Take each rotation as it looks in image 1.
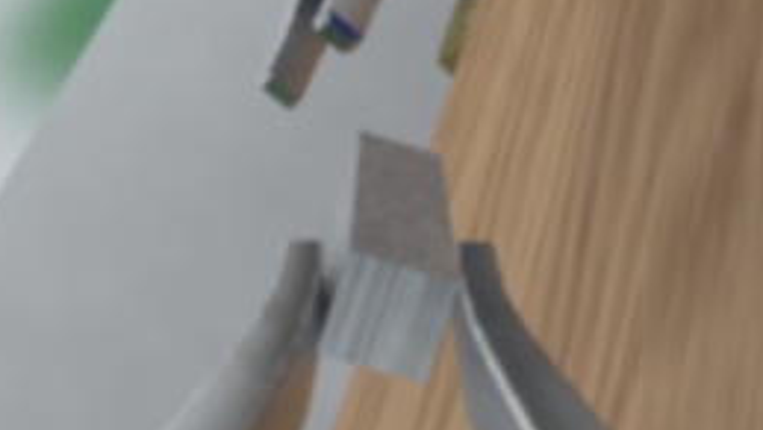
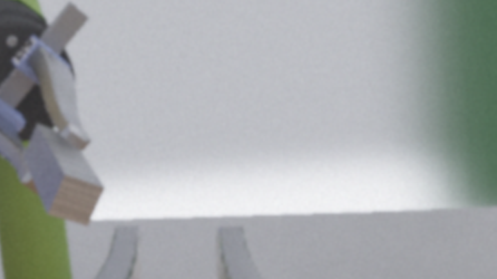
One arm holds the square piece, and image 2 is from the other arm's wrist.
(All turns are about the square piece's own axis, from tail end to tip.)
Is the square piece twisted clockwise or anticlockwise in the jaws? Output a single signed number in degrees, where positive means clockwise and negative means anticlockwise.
17
